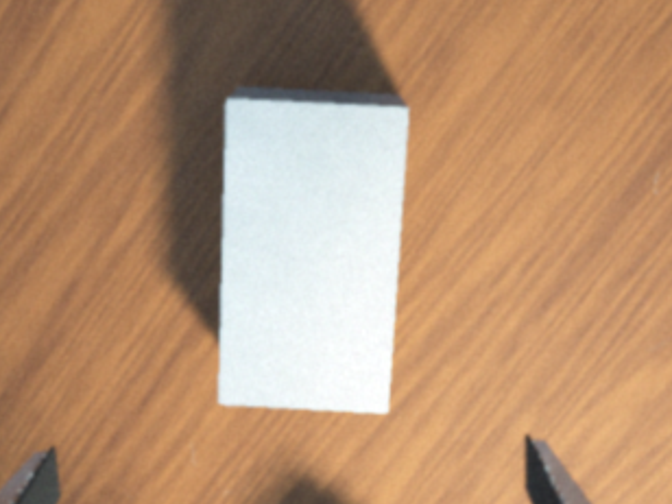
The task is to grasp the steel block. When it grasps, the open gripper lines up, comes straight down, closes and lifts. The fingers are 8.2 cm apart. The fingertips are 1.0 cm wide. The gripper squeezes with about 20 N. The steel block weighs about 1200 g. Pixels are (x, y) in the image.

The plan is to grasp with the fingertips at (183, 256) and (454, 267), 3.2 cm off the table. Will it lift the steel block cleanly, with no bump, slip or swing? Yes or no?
No
